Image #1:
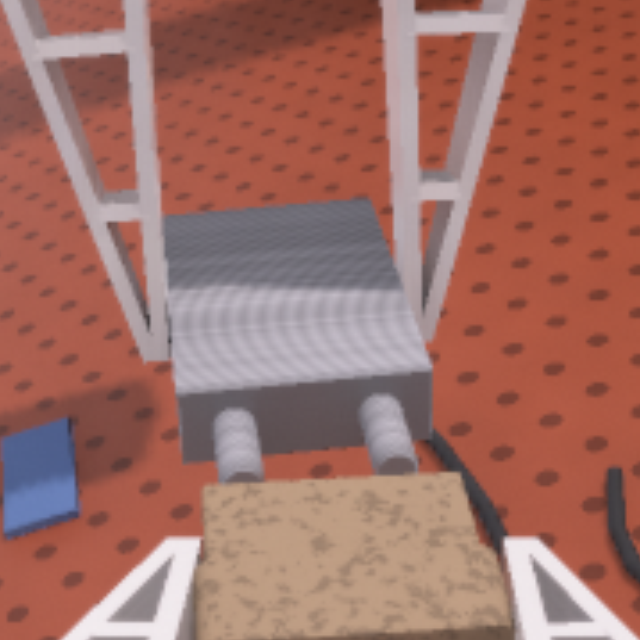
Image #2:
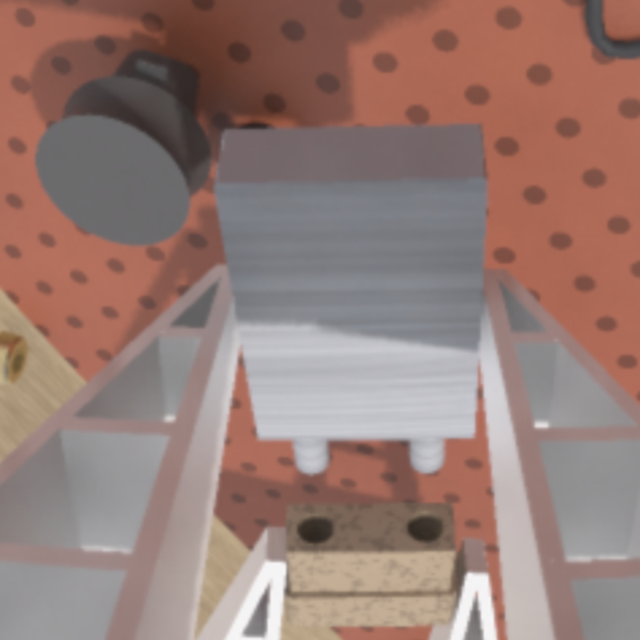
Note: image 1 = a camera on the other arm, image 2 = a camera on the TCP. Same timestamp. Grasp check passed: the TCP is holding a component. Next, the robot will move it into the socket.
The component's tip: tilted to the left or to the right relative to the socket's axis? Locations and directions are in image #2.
right
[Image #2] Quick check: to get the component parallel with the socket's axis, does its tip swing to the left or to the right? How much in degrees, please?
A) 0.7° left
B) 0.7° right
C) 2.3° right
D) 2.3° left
D
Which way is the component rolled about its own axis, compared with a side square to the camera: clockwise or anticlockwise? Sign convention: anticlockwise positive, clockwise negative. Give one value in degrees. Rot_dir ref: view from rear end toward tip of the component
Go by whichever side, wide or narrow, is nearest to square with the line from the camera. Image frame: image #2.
-3.6
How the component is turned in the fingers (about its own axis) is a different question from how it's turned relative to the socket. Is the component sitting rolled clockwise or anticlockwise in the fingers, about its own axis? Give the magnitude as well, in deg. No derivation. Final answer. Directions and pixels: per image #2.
0.0°
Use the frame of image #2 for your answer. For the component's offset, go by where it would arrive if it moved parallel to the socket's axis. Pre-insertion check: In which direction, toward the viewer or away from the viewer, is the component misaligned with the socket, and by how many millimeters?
Away from the viewer, 5.8 mm
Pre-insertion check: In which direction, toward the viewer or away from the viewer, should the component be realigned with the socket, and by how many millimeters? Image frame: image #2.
Toward the viewer, 5.8 mm
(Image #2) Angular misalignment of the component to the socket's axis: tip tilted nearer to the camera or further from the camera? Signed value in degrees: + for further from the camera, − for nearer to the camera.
-0.7
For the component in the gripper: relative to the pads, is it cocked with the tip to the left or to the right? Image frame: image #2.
right
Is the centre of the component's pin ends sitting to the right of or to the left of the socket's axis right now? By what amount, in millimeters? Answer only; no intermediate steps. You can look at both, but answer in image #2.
left, 0.3 mm
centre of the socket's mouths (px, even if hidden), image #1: (332, 514)
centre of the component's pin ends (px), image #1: (320, 478)
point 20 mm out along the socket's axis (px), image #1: (318, 428)
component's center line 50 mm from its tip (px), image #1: (282, 308)
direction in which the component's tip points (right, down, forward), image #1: [0.15, 0.58, -0.80]
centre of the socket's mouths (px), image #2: (370, 527)
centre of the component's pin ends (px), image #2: (369, 461)
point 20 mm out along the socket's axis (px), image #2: (371, 473)
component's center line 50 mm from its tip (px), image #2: (358, 283)
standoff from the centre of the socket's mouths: 15.6 mm
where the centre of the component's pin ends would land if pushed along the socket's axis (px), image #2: (369, 504)
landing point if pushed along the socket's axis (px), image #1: (330, 548)
